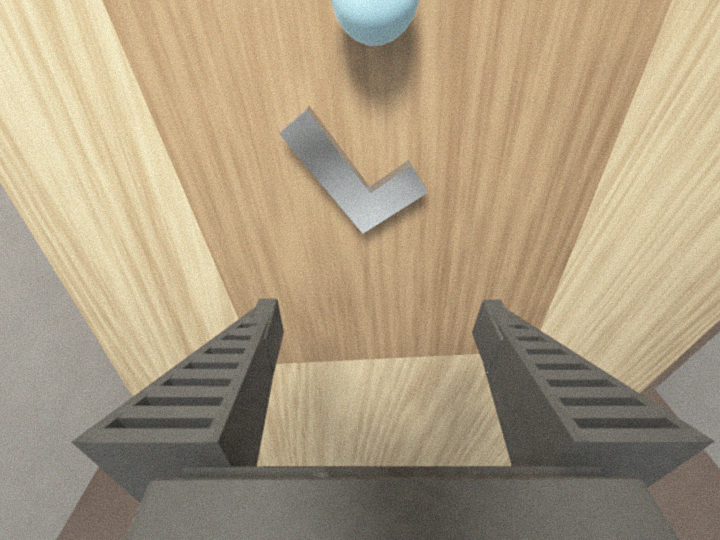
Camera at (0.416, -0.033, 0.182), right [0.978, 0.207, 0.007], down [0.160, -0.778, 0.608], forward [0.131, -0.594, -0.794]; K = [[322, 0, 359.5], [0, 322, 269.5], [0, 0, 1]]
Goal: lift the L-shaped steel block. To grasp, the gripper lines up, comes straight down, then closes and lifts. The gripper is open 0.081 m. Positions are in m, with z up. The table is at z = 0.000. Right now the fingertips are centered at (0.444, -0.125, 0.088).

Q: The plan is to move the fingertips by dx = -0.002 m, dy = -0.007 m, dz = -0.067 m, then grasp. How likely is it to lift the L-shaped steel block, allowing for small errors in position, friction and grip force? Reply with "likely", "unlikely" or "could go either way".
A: unlikely

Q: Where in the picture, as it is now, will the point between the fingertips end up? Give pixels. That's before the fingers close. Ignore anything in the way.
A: (367, 241)

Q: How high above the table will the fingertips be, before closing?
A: 0.020 m

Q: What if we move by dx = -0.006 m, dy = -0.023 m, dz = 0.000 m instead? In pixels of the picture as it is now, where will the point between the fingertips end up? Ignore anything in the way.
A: (355, 349)

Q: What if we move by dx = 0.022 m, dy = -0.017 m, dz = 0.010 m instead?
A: (421, 368)

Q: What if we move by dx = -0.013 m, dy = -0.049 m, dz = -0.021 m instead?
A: (333, 347)

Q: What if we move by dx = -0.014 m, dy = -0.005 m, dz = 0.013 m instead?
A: (343, 345)

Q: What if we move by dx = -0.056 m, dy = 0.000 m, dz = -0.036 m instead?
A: (261, 245)

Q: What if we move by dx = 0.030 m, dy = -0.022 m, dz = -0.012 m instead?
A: (425, 338)

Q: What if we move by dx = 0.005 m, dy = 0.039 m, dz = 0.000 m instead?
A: (419, 239)

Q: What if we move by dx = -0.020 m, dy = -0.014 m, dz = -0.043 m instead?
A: (332, 271)
